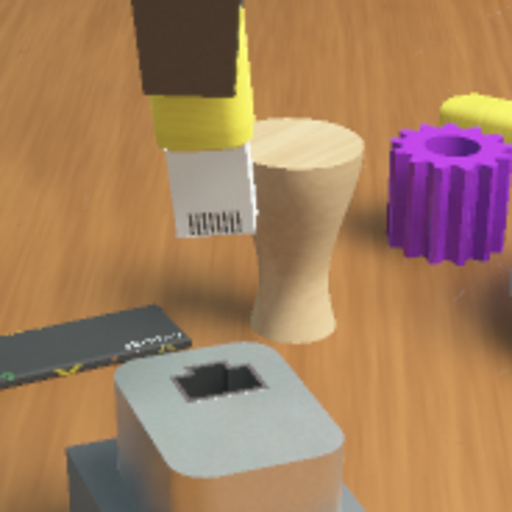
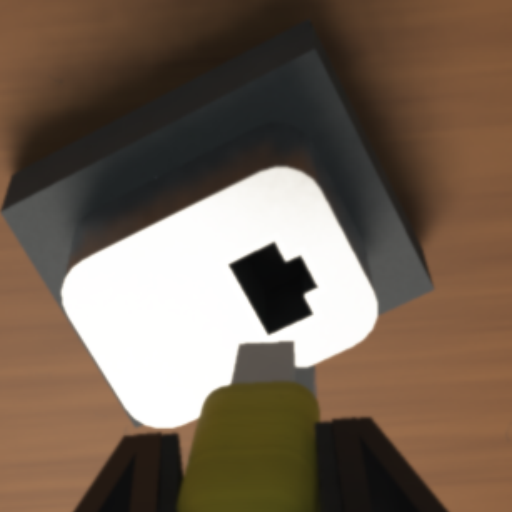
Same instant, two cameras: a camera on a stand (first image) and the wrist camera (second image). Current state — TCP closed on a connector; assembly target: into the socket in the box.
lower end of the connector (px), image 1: (217, 225)
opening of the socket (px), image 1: (219, 382)
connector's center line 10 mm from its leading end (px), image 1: (209, 164)
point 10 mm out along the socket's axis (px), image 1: (218, 326)
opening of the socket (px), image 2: (271, 289)
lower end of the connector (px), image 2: (269, 386)
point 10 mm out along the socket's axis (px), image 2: (273, 321)
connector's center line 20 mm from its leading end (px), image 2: (259, 457)
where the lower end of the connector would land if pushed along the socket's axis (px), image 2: (263, 290)
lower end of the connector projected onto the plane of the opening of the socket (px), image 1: (219, 385)

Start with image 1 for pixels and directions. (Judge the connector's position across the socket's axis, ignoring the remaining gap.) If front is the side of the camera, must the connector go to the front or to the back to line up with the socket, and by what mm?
To the back, 1.0 mm.

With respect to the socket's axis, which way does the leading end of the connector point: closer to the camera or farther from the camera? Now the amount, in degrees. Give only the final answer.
4 degrees farther

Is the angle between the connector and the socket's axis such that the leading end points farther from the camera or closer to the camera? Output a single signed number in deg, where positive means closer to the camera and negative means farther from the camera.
-4

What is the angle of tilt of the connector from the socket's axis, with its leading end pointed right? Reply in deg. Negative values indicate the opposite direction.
6

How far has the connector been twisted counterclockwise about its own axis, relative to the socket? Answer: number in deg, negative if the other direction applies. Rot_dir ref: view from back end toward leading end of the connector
-23
